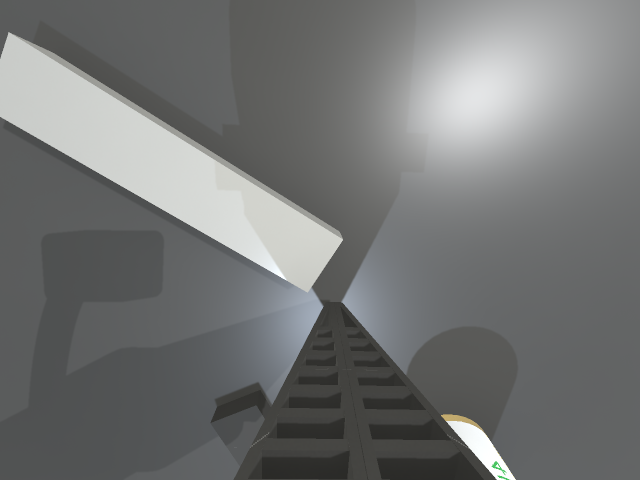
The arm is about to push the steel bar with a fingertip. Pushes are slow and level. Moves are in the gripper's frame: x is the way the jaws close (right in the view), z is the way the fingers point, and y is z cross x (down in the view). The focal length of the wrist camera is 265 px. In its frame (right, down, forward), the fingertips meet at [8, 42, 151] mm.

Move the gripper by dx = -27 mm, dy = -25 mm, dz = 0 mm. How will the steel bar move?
It slides along with almost no turn.

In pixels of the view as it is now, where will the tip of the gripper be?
[286, 270]

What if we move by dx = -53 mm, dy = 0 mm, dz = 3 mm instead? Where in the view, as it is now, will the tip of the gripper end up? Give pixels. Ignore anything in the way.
[241, 308]
